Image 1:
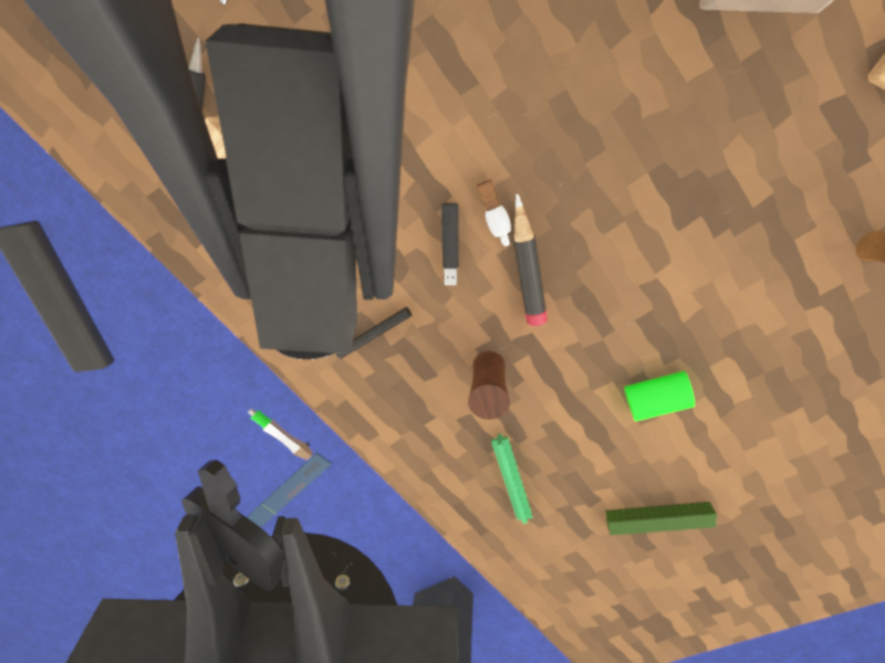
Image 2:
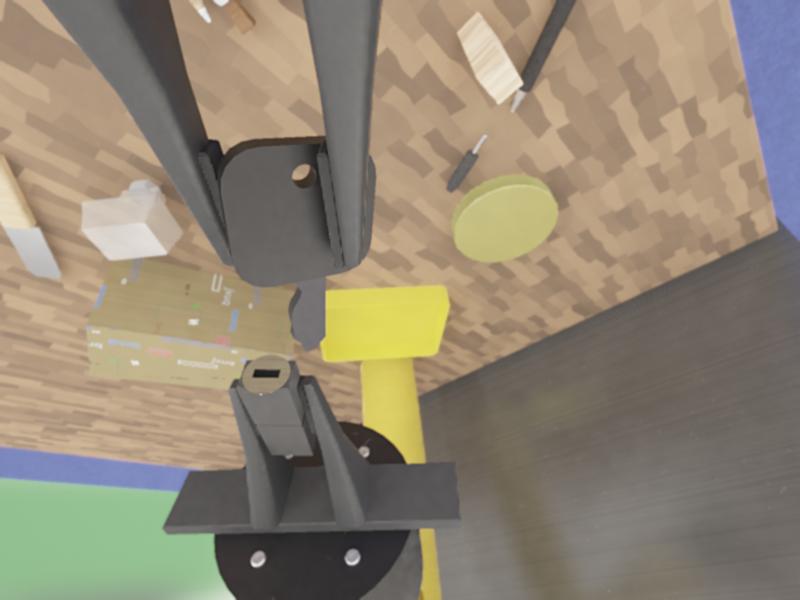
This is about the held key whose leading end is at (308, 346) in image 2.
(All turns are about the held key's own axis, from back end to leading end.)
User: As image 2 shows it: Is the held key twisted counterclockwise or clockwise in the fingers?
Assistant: counterclockwise

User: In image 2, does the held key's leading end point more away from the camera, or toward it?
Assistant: away

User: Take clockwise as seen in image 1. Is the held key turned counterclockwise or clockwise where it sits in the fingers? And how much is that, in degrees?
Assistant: clockwise, 29°

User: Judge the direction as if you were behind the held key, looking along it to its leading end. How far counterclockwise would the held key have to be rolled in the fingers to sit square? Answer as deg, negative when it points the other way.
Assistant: -29

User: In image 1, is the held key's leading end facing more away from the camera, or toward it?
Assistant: toward
